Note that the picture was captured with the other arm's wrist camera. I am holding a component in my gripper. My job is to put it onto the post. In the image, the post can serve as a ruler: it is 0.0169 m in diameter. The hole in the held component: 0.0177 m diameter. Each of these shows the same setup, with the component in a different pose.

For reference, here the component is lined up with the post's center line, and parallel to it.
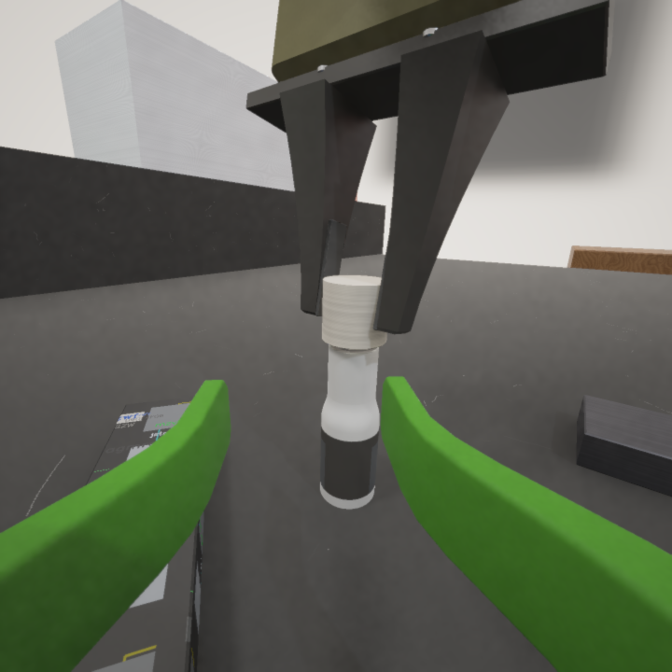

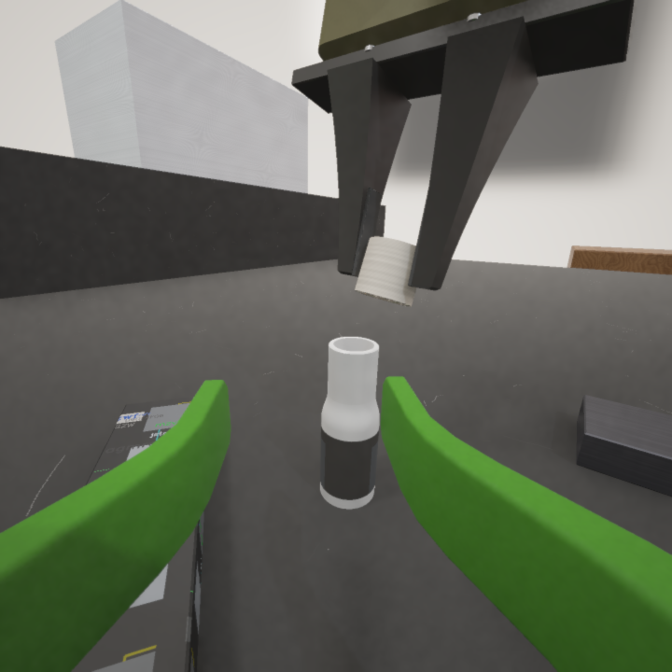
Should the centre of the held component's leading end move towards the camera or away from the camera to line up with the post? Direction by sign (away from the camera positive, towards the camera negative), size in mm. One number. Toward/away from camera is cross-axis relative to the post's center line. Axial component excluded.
-16

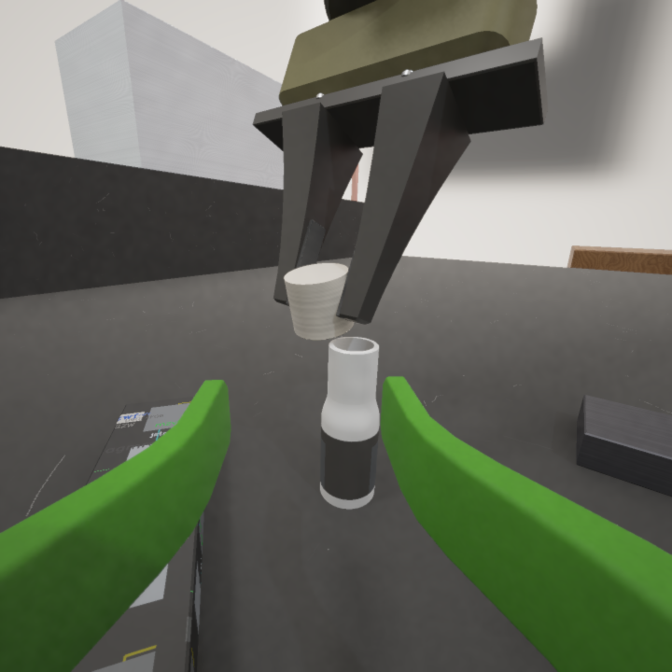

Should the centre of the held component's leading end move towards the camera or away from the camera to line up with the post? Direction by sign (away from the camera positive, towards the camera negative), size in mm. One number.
-9

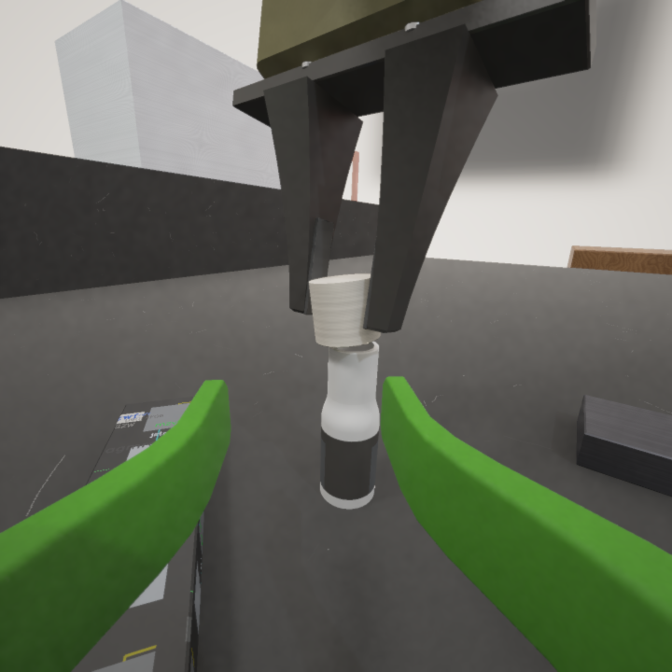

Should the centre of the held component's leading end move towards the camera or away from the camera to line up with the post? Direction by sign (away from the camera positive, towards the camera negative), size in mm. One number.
1

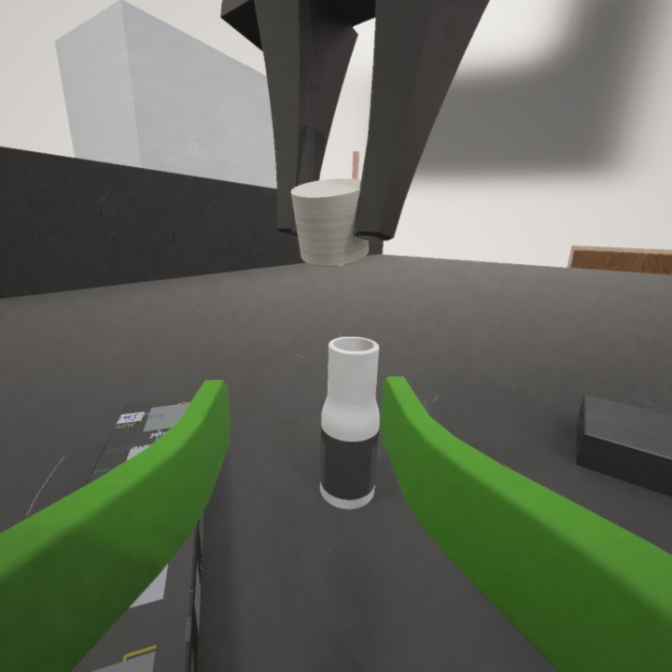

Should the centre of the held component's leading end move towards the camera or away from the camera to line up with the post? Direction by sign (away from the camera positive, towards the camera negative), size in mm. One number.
-2

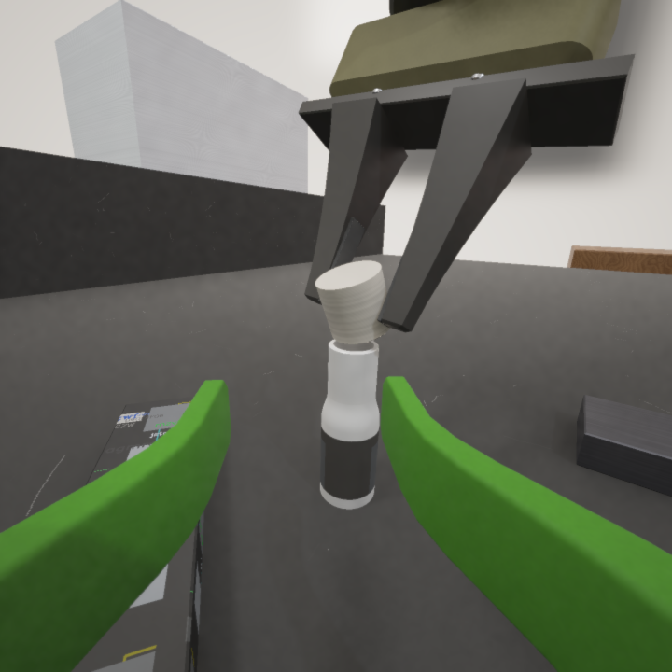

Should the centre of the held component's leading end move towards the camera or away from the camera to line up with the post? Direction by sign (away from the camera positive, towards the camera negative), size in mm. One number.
-4

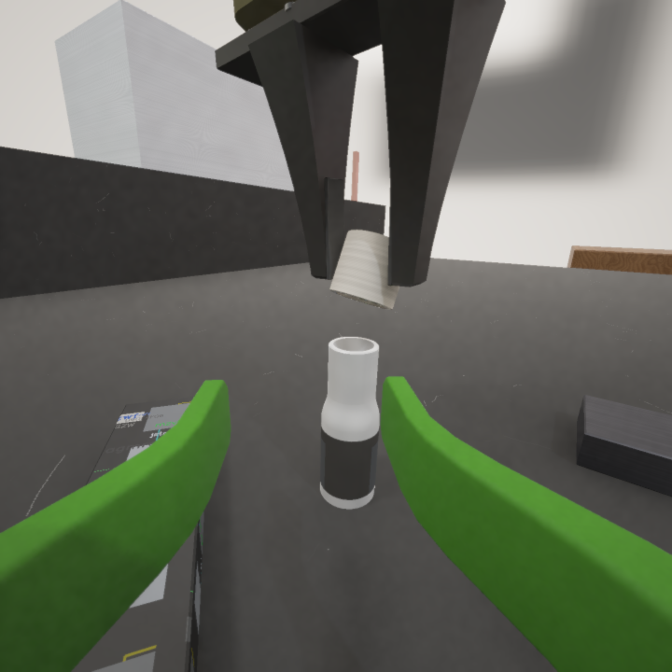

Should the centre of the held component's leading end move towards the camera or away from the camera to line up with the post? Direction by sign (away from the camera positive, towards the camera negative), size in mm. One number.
-2
